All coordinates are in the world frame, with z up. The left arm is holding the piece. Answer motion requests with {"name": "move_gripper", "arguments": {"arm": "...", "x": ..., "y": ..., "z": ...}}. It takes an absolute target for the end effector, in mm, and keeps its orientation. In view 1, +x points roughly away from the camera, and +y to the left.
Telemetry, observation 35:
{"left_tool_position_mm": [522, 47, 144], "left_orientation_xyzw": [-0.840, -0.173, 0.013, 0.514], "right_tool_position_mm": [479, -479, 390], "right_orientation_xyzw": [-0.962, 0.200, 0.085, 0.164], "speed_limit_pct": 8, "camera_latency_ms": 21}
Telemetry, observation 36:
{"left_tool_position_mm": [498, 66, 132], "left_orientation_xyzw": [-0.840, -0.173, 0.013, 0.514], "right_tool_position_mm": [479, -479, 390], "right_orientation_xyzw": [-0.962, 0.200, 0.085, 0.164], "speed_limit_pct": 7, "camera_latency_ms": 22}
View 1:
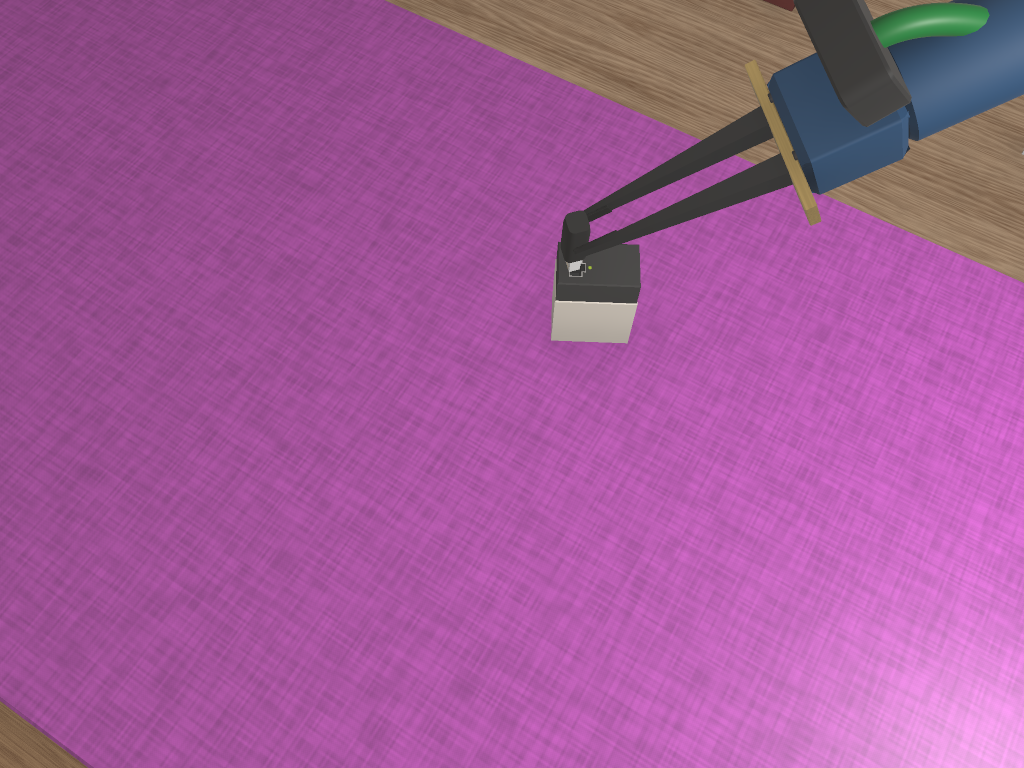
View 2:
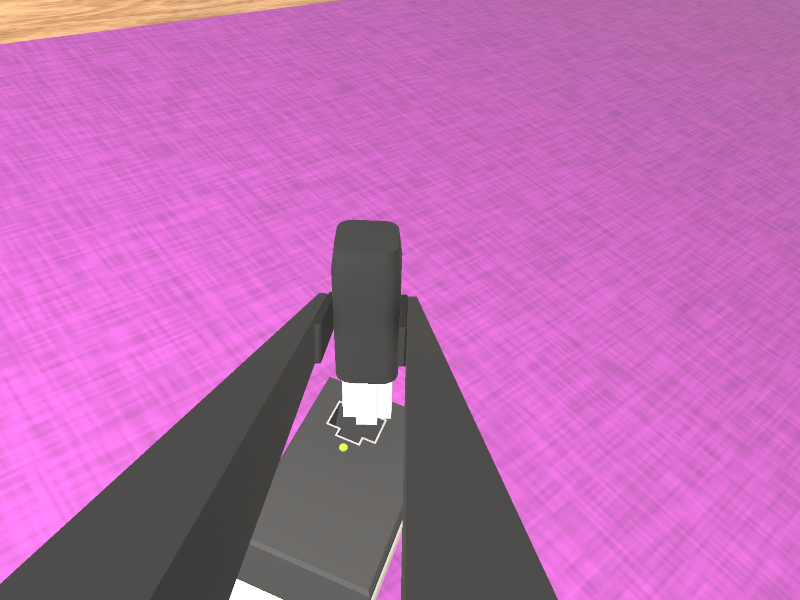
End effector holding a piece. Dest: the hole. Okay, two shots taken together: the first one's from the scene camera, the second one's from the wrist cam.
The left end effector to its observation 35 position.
{"name": "move_gripper", "arguments": {"arm": "left", "x": 522, "y": 47, "z": 144}}
